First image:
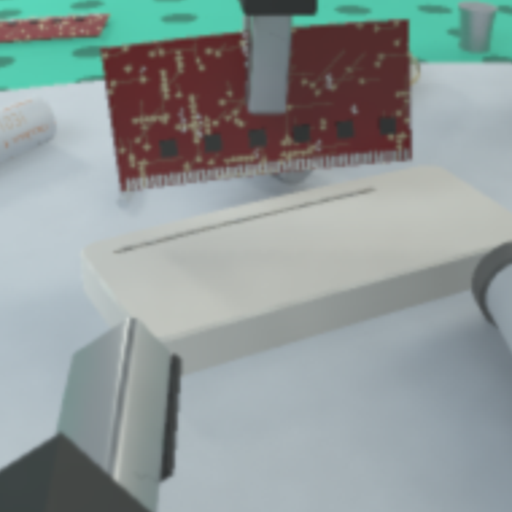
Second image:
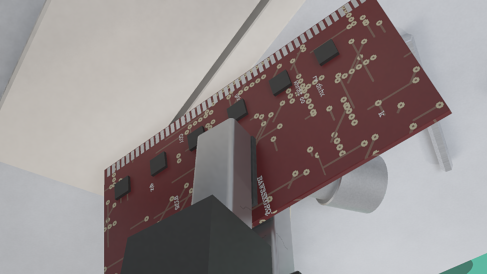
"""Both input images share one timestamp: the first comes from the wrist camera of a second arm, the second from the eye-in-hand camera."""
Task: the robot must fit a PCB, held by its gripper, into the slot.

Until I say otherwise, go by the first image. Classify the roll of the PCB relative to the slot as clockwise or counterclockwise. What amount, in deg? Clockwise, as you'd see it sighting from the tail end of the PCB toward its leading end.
Clockwise, 20°
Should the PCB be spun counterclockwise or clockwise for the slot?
Counterclockwise
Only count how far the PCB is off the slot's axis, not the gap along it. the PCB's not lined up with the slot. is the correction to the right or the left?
to the left
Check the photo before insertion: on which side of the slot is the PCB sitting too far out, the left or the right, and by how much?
The right, 5.1 mm
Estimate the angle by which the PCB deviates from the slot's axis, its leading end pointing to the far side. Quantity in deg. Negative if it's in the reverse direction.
-5
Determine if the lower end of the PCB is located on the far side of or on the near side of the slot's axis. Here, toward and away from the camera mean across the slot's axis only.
Far side
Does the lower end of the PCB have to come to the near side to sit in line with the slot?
Yes
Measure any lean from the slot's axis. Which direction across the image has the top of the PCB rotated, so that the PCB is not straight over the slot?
Left
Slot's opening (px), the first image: [252, 217]
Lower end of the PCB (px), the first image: [267, 173]
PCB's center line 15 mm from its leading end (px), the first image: [264, 129]
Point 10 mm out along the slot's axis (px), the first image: [251, 189]
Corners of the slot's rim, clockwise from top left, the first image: [118, 248], [368, 188], [371, 191], [121, 251]
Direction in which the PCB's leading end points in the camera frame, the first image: [0.08, 0.81, 0.58]
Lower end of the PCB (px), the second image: [225, 88]
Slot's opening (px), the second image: [232, 45]
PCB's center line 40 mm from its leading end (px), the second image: [251, 197]
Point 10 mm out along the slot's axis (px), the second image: [234, 64]
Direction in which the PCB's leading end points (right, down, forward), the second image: [-0.18, -0.70, 0.69]
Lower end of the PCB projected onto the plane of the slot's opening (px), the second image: [222, 60]
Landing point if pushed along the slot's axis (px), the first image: [267, 212]
